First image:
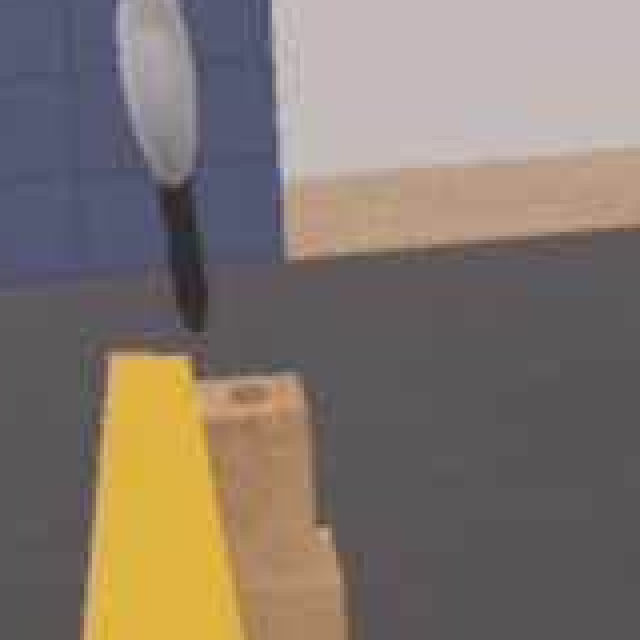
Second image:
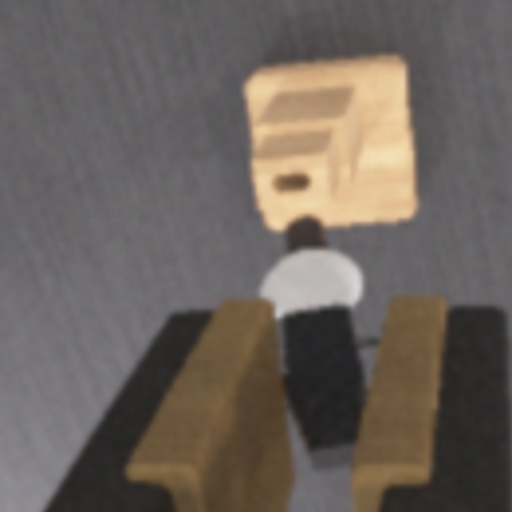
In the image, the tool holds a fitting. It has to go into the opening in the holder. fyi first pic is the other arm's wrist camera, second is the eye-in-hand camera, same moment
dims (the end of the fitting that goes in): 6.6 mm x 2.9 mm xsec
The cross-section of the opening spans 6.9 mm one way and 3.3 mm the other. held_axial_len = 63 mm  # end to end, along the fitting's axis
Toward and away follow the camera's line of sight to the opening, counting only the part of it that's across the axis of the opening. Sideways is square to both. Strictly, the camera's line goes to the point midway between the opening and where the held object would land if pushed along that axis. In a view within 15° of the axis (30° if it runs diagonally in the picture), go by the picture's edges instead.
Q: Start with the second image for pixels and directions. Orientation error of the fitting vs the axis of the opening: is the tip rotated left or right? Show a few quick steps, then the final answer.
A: Tip at (303, 219)
50 mm back along its center line: (326, 392)
If it were straight, that would be at (252, 369)
The difference has a component of 77.5 px right
At about 8.19 px/mm, that's 77.5 / 8.19 = 9.5 mm
Its back end leans asin(9.5 / 50) = 11° that way, so its tip points left
Final answer: Left

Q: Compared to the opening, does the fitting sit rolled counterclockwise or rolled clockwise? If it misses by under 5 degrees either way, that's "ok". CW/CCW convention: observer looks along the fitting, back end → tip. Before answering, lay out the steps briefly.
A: Across its tip, its midline runs from (293, 221) to (313, 217)
Matched to the opening, that would run from (293, 221) to (313, 218)
So it's rolled about 0°
Final answer: ok

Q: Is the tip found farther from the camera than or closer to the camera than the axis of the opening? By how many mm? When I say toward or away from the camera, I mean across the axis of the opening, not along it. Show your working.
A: The second image: tip at (303, 219), opening at (291, 182)
The first image: tip at (196, 324), opening at (249, 393)
Let g be the gap along the axis, d the offset away from the second image's camera, and s the offset to the right in the second image
s ≈ 4.1 mm
In the second image it looks 4.8 mm out along the axis: 0.35 g + 0.94 d - 0.03 s = 4.8
In the first image it looks 6.1 mm out along the axis: 0.97 g + 0.1 d - 0.21 s = 6.1
Solving: g = 6.9 mm, d = 2.7 mm
Final answer: Farther, 2.7 mm

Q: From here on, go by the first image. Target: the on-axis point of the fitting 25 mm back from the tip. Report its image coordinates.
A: (153, 45)

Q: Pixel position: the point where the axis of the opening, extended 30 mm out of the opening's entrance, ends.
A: (229, 47)

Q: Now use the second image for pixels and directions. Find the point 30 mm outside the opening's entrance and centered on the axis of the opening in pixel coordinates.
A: (262, 251)

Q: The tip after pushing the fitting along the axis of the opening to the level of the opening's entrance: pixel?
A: (308, 205)

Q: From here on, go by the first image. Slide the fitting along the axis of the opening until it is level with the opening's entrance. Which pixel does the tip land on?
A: (201, 404)
